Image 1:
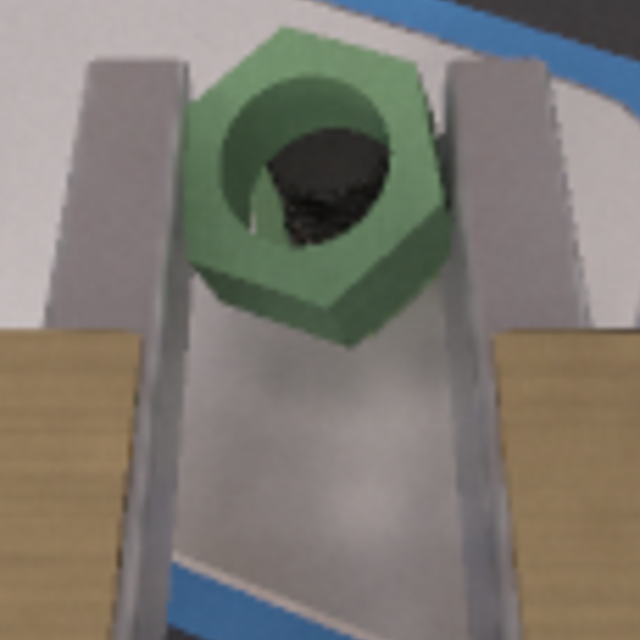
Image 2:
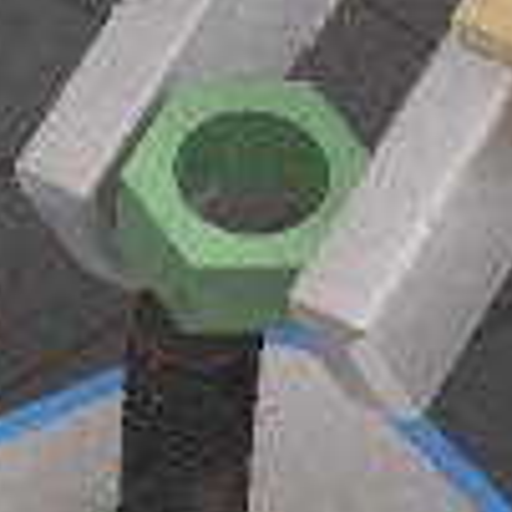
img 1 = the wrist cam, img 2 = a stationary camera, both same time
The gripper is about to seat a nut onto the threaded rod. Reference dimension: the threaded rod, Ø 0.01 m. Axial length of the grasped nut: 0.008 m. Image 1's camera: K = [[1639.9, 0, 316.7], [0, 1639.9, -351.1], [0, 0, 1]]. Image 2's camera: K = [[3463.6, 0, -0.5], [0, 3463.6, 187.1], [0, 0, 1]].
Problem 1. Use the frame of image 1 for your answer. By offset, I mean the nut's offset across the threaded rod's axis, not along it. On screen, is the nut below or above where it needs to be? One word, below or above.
below
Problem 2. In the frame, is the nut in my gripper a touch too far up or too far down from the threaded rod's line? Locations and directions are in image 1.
down
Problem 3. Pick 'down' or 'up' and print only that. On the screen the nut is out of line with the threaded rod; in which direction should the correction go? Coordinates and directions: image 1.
up
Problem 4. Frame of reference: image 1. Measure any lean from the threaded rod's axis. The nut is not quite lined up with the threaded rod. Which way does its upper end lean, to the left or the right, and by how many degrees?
To the left, 7°
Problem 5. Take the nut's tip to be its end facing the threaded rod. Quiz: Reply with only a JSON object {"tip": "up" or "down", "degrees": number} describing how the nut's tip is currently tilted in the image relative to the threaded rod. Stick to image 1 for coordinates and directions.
{"tip": "down", "degrees": 9}
